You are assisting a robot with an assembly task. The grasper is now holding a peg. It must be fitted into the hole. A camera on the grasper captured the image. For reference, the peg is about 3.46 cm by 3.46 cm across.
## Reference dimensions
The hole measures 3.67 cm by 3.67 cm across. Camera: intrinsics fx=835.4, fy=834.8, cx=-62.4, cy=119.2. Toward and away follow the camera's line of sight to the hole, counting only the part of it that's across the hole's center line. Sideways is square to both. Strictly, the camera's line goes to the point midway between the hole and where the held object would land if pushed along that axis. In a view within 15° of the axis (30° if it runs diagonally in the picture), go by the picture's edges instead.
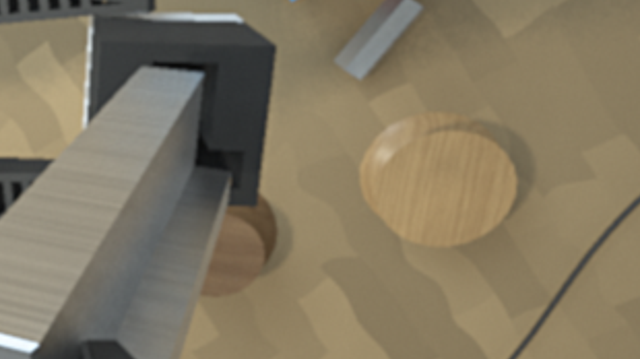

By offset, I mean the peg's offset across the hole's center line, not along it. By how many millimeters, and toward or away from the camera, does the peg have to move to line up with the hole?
5.5 mm away from the camera.
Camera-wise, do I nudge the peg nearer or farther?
farther
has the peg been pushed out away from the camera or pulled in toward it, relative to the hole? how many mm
pulled in toward the camera, 5.5 mm
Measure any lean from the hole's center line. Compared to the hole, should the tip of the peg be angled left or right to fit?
Left.
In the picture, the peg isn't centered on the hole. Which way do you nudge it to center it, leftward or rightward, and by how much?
Rightward, 4.1 mm
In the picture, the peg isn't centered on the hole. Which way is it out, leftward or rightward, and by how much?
Leftward, 4.1 mm
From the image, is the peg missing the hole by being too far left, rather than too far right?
Yes
